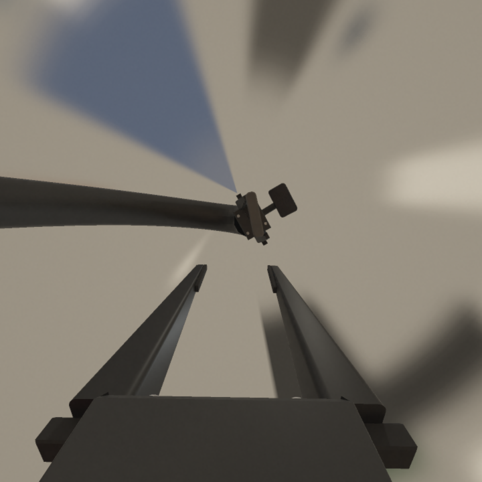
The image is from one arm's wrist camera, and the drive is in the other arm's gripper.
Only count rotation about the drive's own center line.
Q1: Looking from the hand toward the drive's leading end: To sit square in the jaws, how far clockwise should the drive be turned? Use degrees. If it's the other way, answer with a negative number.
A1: 17

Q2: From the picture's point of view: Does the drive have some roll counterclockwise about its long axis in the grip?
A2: no

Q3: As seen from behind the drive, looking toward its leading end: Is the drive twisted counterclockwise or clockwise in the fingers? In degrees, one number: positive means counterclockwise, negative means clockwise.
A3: 17

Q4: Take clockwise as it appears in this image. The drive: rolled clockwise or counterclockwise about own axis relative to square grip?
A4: clockwise
